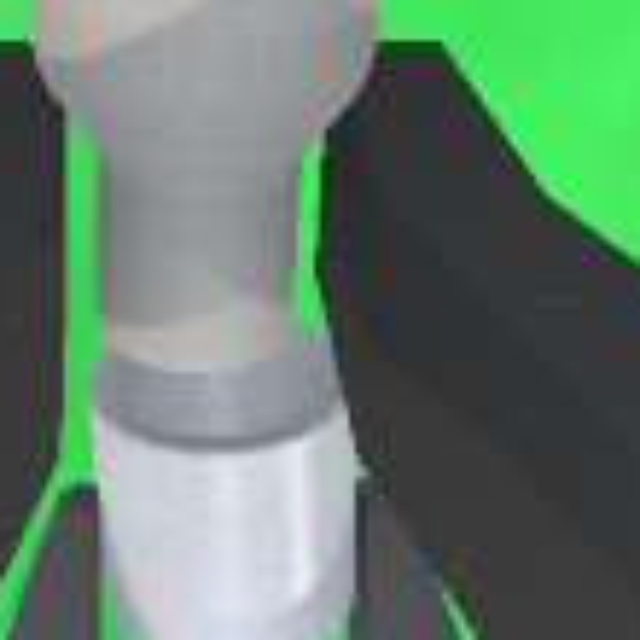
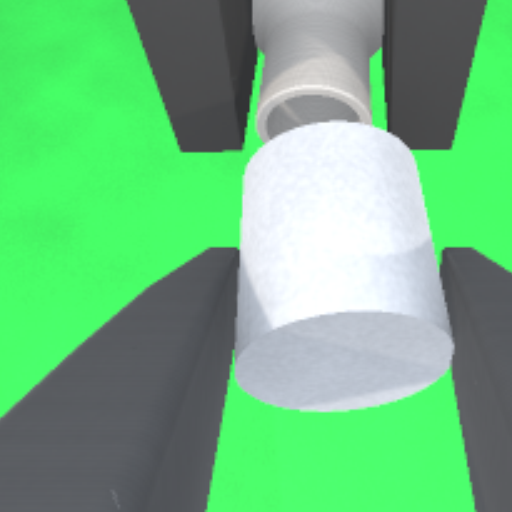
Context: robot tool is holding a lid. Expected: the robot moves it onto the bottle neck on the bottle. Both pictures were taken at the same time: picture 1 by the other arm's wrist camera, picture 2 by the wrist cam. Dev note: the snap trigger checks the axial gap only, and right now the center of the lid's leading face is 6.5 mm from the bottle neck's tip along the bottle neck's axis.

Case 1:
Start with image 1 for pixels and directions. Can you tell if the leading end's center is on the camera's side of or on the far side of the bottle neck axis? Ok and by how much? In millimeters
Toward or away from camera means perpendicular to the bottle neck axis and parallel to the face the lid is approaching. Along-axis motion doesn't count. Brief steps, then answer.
Image 1: leading end at (218, 374), bottle neck at (193, 320)
Image 2: leading end at (330, 177), bottle neck at (313, 127)
Let g be the gap along the axis, d the offset away from image 1's camera, and s the offset to the right in image 1
s ≈ 2.2 mm
In image 1 it looks 4.4 mm out along the axis: 0.85 g - 0.53 d = 4.4
In image 2 it looks 6.1 mm out along the axis: 0.76 g + 0.64 d - 0.09 s = 6.1
Solving: g = 6.5 mm, d = 2.1 mm
=> far side, 2.1 mm
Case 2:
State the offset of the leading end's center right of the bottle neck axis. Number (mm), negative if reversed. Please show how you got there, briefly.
Leading end at (218, 374), bottle neck at (193, 320)
Gap along the axis ≈ 6.5 mm
Pushed straight on, it lands at (221, 308)
Its miss has a component of 26.9 px right
Scale that way ≈ 12.36 px/mm
Offset = 26.9 / 12.36 = 2.2 mm
=> 2.2
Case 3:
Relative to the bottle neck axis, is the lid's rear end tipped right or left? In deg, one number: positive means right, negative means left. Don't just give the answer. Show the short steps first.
Leading end at (218, 374)
20 mm back along its center line: (229, 562)
If it were straight, that would be at (211, 563)
The difference has a component of 18.3 px right
At about 11.29 px/mm, that's 18.3 / 11.29 = 1.6 mm
Its rear end leans asin(1.6 / 20) = 5° that way, so its leading end points left
=> 5
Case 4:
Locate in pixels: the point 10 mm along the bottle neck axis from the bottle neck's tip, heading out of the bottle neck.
(190, 423)
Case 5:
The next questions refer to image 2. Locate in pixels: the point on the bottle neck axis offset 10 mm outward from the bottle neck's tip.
(310, 192)
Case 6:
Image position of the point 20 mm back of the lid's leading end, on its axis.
(343, 341)
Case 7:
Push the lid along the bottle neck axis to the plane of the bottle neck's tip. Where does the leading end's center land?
(331, 137)
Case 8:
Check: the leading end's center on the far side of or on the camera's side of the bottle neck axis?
far side
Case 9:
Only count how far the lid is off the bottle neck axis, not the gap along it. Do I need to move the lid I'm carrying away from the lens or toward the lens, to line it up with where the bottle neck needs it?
I need to move it toward the lens.
